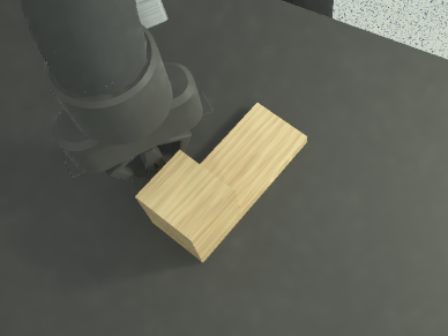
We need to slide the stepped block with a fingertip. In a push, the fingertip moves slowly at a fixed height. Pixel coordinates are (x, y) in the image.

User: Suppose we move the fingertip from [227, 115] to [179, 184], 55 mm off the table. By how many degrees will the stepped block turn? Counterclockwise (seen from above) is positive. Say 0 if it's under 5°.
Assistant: 14
